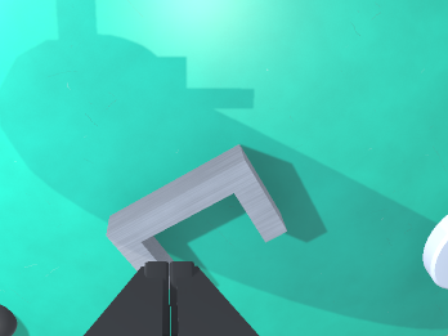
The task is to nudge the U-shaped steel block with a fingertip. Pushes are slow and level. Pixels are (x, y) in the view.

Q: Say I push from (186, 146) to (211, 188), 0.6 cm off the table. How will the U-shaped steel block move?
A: It slides, and turns clockwise by about 25° (seen from above).

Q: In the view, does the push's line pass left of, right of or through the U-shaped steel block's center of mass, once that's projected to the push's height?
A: Right of it

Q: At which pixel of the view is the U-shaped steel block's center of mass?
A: (190, 215)

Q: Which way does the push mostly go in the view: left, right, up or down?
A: down
